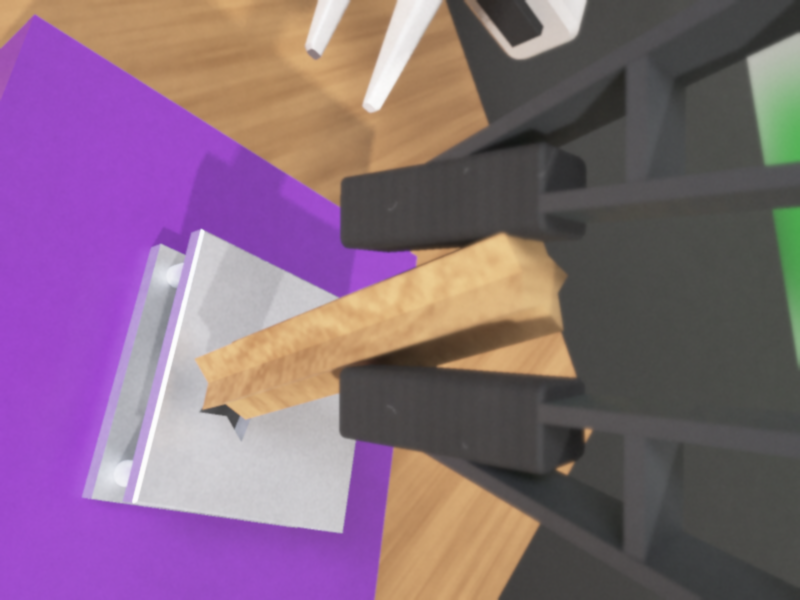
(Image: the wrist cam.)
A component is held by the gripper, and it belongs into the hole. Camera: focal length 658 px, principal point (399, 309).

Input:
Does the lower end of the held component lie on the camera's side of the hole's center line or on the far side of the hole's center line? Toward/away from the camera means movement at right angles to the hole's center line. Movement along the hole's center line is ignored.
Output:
camera's side
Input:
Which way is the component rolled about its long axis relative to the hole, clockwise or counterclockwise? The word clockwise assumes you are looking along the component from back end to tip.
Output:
counterclockwise
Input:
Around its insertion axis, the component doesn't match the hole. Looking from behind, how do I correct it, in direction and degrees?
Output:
Clockwise by 20°
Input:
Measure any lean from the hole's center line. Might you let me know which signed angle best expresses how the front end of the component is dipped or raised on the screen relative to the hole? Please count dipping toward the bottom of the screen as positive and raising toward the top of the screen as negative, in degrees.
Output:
+8°
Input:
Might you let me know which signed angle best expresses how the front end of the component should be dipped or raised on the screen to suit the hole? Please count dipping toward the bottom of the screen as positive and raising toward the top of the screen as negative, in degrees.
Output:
-8°
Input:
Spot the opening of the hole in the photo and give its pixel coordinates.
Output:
(238, 393)
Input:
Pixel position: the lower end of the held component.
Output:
(228, 381)
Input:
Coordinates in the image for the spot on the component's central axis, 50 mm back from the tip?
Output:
(438, 308)
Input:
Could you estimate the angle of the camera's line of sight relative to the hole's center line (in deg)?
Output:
36°
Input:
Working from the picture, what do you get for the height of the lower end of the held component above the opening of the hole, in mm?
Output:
7.8 mm
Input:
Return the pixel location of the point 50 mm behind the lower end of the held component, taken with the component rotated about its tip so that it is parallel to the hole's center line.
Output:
(446, 358)
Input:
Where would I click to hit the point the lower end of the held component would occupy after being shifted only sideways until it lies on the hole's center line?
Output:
(263, 391)
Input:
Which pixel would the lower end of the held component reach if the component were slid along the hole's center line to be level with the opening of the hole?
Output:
(203, 383)
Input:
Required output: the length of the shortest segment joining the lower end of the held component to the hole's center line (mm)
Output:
8.3 mm
